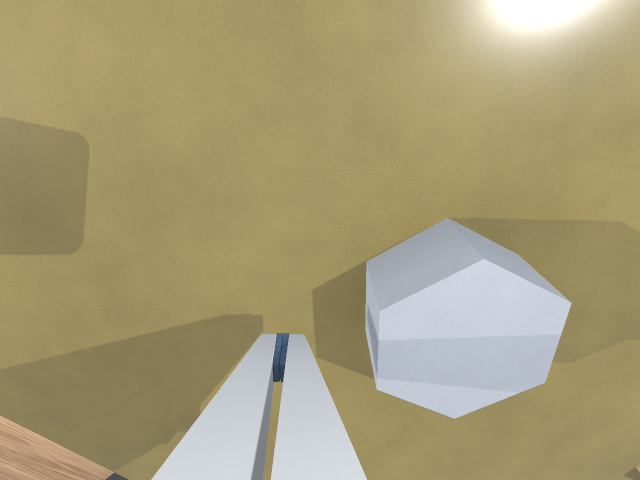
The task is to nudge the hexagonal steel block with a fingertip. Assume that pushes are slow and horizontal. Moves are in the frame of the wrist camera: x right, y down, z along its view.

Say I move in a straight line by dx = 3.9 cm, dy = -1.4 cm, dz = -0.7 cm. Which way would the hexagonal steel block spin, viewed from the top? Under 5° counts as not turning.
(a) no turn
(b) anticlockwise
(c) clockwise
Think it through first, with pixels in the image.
The push goes from (283, 341) to (400, 303).
In the image, it goes mostly right.
The center of mass is at (451, 318). Projected to the push's height, it's at (459, 334).
The push's line passes above the center of mass.
Pushing right, above the center of mass, turns it clockwise.
Answer: c

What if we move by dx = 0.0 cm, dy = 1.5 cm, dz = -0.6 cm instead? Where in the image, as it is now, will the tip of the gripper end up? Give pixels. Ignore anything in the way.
(281, 391)

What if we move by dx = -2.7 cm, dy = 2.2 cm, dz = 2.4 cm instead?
(224, 377)

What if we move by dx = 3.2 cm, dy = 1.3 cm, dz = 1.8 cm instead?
(367, 359)

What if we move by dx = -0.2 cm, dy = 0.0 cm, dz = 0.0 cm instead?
(278, 341)

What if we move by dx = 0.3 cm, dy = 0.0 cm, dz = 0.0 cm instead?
(292, 341)
